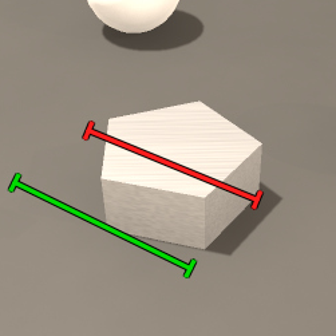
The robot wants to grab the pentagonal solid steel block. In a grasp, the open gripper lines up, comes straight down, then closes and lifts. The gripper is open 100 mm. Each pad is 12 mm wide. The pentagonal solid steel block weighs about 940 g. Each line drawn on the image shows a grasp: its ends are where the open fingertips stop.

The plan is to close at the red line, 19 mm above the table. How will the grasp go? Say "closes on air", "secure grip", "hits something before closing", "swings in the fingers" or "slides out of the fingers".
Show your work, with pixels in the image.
Open fingertips: [88, 130] and [257, 199]
Way in: clear.
The fingers overlap it by 11 mm from their tips.
Width at the pads: 73 mm
Once gripped, the pads press on it head-on.
Weight: about 940 g
Center of mass: [176, 171], 6 mm horizontally from the middle of where it's gripped
The pads can hold that.
Answer: secure grip
